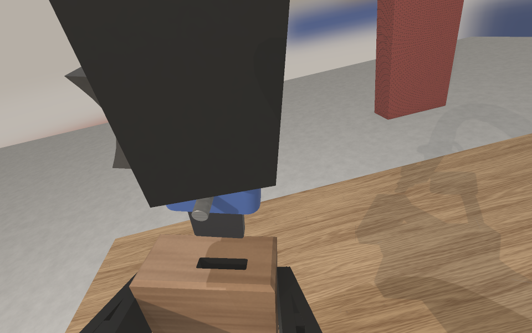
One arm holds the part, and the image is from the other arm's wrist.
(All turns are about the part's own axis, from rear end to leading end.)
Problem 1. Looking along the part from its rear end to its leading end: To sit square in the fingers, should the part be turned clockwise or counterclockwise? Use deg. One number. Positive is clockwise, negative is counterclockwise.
-17

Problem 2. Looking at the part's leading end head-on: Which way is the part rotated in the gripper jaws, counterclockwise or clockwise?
Counterclockwise

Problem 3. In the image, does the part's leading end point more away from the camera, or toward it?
Away
